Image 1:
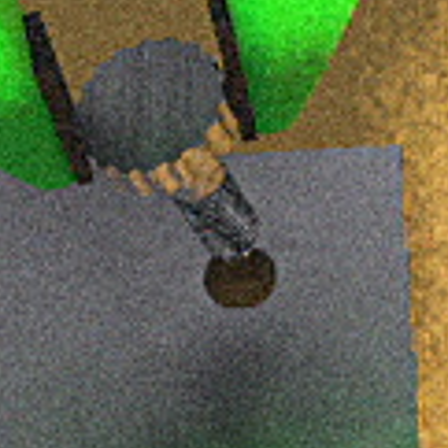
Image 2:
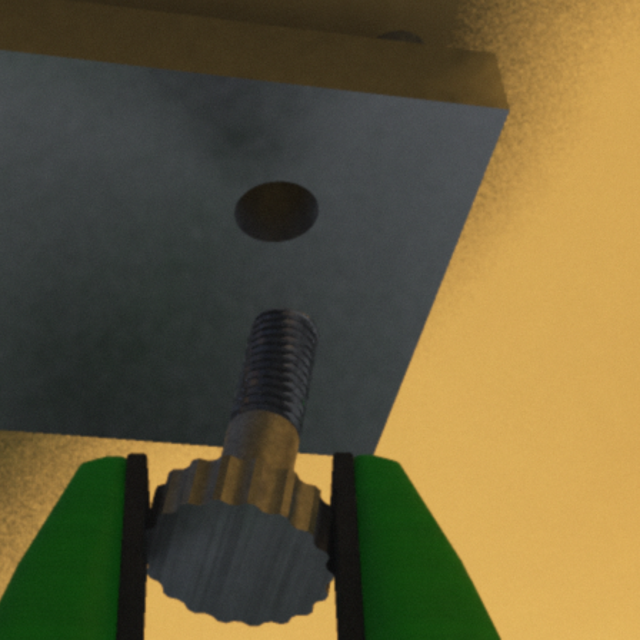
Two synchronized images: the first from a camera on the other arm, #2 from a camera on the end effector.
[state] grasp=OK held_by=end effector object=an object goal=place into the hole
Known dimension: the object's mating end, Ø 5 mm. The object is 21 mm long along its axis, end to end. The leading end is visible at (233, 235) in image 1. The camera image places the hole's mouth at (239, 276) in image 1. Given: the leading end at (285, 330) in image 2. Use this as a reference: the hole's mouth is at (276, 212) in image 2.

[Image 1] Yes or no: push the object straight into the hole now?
No. Swing the object's rear end 13° right and 3° towards the camera, pivoting on its leading end. Move the object 1.6 mm away from the camera. Then guide it straight in.
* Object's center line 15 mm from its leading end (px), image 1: (172, 142)
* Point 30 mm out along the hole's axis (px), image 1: (208, 90)
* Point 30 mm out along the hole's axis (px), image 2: (310, 554)
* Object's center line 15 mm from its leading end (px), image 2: (250, 494)
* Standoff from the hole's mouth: 10.4 mm
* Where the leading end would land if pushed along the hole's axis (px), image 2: (275, 227)
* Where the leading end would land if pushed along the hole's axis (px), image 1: (243, 292)
